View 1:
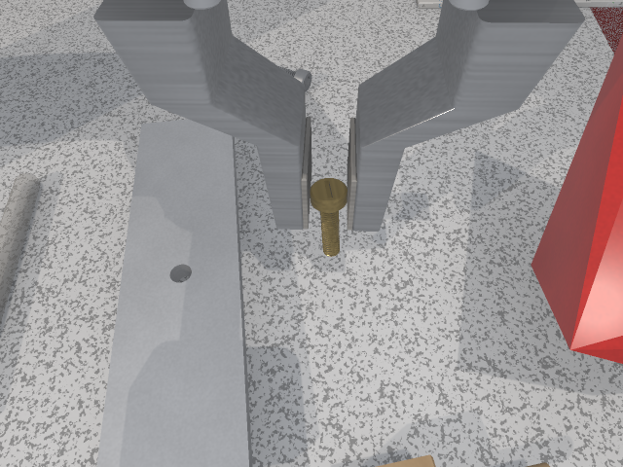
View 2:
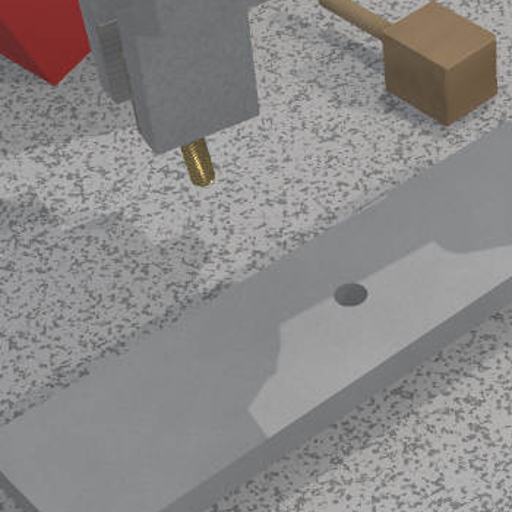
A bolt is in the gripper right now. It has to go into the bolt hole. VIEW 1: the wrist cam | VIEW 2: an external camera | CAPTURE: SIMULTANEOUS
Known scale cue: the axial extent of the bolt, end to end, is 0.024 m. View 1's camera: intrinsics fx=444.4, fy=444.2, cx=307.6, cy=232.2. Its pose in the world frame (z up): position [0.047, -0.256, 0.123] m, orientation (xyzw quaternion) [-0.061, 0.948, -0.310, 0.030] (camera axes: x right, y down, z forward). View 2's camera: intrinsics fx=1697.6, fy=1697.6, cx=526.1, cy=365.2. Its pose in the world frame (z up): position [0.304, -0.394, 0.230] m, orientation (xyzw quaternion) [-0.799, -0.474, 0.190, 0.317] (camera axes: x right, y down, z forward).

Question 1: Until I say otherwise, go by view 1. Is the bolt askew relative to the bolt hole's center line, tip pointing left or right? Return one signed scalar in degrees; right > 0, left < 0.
1
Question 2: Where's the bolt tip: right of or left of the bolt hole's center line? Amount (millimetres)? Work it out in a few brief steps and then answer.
Tip at (331, 250), bolt hole at (180, 273)
Gap along the axis ≈ 1.4 mm
Pushed straight in, it lands at (331, 253)
Its miss has a component of 151.3 px right
Scale that way ≈ 3.48 px/mm
Offset = 151.3 / 3.48 = 43.5 mm
Answer: right, 43.5 mm
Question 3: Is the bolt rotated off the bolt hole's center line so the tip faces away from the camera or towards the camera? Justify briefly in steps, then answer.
Tip at (331, 250)
20 mm back along its center line: (328, 200)
If it were straight, that would be at (333, 206)
The difference has a component of 7.0 px away from the camera
At about 3.08 px/mm, that's 7.0 / 3.08 = 2.3 mm
Its upper end leans asin(2.3 / 20) = 7° that way, so its tip points towards the camera
Answer: towards
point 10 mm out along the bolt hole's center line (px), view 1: (171, 254)
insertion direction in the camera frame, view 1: [0.02, 0.59, 0.81]
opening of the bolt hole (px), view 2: (350, 294)
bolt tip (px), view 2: (203, 178)
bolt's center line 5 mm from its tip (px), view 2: (197, 159)
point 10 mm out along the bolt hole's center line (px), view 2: (346, 254)
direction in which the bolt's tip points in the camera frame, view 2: [0.06, 0.61, 0.79]
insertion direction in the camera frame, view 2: [0.00, 0.69, 0.73]
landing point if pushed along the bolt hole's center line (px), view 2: (204, 183)
